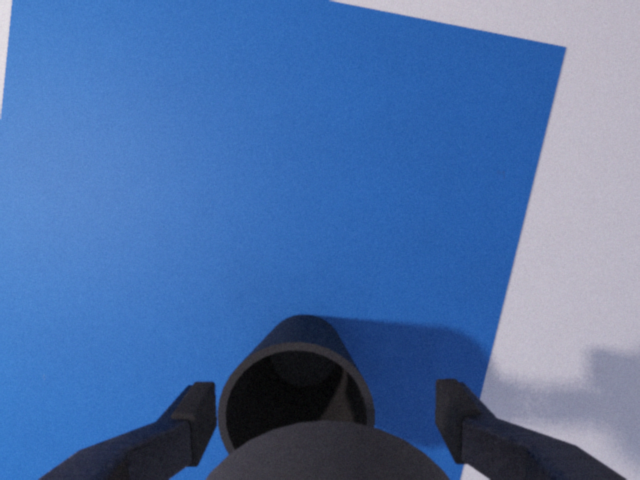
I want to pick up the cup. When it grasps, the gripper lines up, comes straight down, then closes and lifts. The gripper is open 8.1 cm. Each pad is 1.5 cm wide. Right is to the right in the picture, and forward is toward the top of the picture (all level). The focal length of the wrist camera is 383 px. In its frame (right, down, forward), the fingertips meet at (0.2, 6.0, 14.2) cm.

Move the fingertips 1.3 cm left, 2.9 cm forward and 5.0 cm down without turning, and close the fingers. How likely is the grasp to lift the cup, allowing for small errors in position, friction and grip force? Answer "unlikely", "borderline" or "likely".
unlikely
